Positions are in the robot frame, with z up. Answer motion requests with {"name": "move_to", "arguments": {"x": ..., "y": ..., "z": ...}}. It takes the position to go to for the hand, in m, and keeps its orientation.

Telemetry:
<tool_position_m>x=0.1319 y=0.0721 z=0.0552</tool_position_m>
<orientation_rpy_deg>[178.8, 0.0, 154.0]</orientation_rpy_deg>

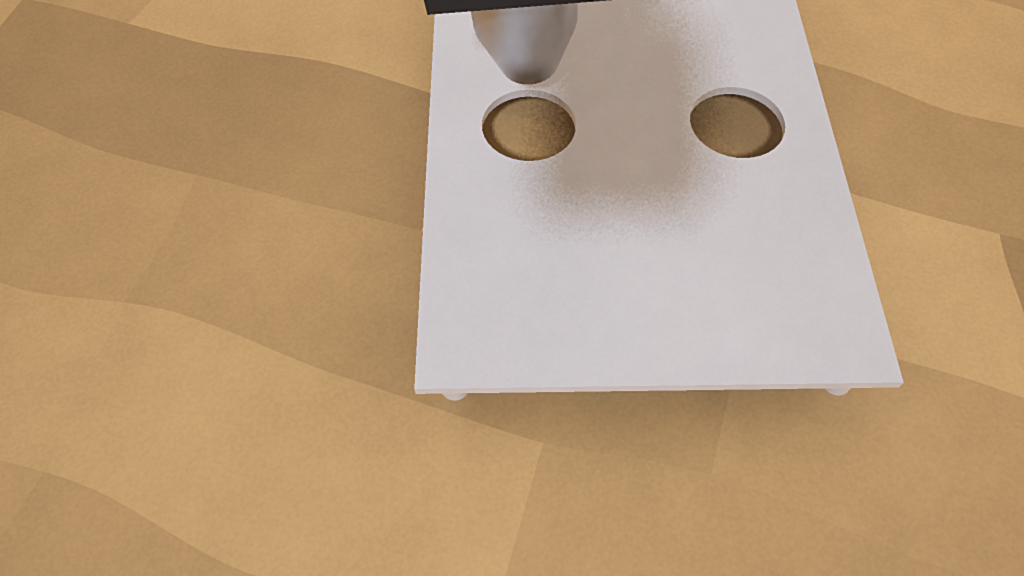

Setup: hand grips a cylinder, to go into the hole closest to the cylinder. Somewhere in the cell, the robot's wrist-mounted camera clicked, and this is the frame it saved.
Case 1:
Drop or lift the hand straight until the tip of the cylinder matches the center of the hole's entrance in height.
{"name": "move_to", "arguments": {"x": 0.1319, "y": 0.0721, "z": 0.0426}}
